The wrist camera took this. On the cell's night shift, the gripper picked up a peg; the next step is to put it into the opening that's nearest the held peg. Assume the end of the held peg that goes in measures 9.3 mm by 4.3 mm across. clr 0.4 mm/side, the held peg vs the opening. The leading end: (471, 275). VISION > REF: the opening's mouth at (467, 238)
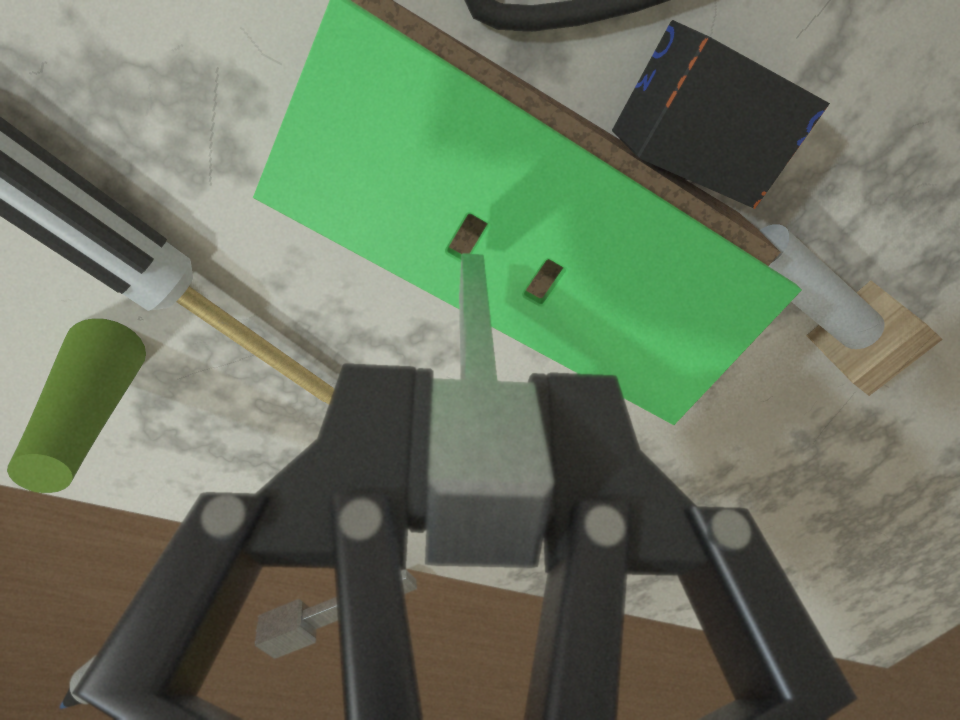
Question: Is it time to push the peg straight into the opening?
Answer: Not yet. Swing the peg's back end 5° left, pivoting on its leading end. Turn it 26° clockwise, as seen from its back end. Move the peg 2.1 mm left and 3.0 mm towards the camera. Then push it straight in.
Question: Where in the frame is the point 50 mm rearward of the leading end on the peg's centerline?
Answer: (480, 433)
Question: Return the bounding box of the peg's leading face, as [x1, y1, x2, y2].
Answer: [458, 252, 483, 297]
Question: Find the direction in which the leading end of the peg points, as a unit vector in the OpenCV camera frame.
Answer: [-0.04, -0.53, 0.85]
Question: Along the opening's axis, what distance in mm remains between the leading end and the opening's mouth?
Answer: 11.9 mm
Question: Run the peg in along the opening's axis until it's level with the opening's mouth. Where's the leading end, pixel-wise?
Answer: (474, 253)
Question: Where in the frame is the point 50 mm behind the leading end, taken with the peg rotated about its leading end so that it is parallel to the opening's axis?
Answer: (447, 426)
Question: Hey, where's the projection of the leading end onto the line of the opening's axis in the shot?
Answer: (463, 259)
